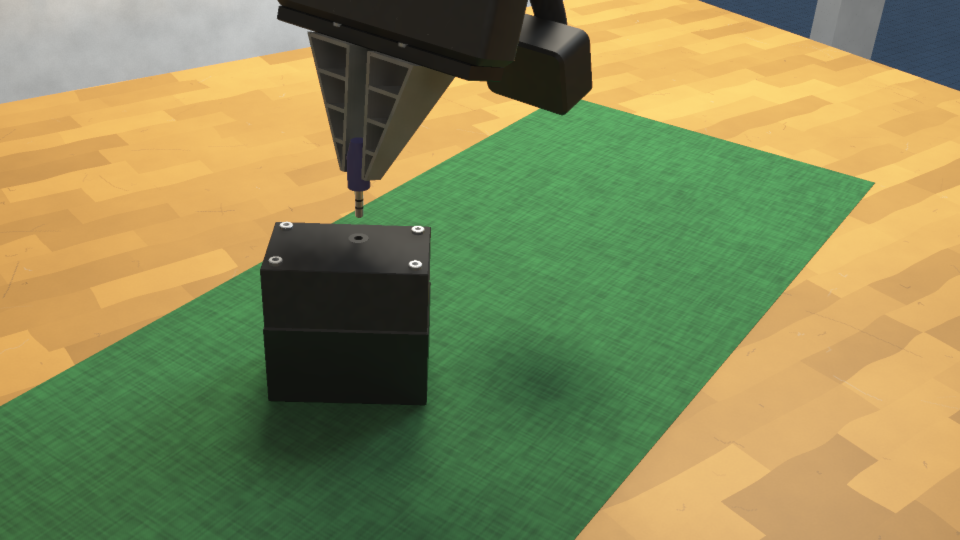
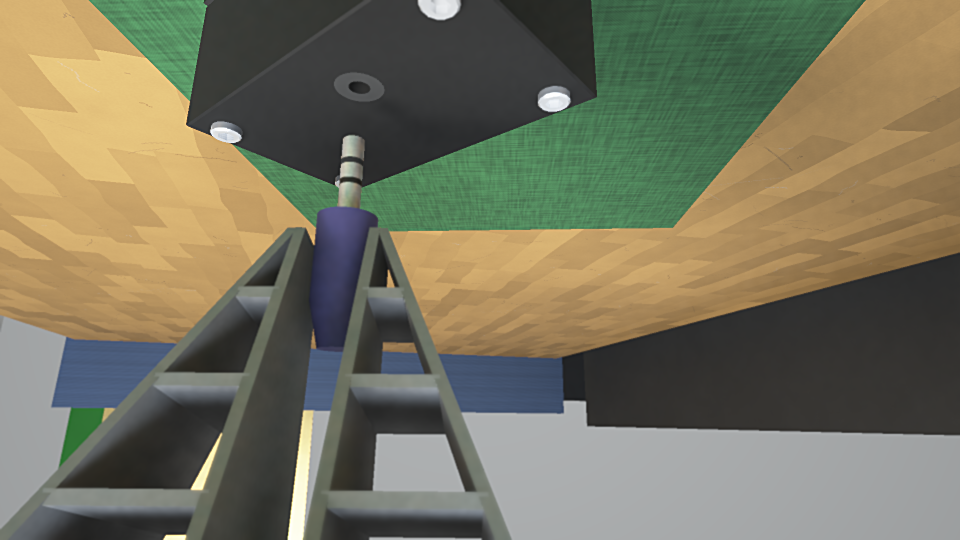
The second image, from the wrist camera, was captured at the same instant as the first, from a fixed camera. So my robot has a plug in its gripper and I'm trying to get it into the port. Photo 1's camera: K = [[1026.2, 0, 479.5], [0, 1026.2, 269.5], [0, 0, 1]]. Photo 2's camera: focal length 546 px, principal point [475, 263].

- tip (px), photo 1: [359, 216]
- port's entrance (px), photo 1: [358, 238]
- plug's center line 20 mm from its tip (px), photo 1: [358, 173]
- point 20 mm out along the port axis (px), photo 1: [357, 196]
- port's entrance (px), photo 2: [359, 87]
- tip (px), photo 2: [354, 137]
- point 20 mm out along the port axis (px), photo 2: [351, 195]
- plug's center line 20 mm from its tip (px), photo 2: [345, 254]
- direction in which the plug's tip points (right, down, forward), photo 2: [0.01, -0.96, 0.28]
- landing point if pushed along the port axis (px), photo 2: [358, 84]
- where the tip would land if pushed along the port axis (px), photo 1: [359, 237]
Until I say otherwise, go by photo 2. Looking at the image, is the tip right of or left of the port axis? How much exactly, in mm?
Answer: 0.2 mm left
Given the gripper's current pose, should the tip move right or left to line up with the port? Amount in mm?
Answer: 0.2 mm right
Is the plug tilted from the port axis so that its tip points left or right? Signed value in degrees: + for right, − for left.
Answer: 0.0
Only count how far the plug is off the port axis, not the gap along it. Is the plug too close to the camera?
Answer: Yes.
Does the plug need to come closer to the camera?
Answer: No.
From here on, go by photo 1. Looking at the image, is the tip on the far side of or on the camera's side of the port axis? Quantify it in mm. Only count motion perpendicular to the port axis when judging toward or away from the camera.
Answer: 0.6 mm to the far side
